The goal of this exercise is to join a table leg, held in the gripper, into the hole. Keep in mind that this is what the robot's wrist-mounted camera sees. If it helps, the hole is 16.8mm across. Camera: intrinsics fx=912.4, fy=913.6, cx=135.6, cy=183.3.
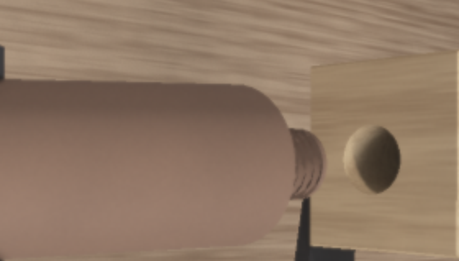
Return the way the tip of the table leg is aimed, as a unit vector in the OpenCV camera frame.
[0.76, -0.03, 0.65]
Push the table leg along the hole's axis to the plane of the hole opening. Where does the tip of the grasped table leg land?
(377, 163)
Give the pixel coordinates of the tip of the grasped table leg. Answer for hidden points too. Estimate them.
(299, 163)
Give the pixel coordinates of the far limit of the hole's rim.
(343, 159)
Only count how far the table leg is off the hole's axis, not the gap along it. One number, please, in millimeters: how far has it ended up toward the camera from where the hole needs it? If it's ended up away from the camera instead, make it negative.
+1.9 mm
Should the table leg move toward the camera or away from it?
away
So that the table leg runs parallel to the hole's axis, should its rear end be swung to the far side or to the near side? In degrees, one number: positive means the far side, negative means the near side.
3.1
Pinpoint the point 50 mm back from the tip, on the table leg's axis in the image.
(126, 167)
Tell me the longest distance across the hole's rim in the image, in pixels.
70 px
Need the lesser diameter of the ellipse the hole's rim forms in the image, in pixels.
57 px
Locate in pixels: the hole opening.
(371, 159)
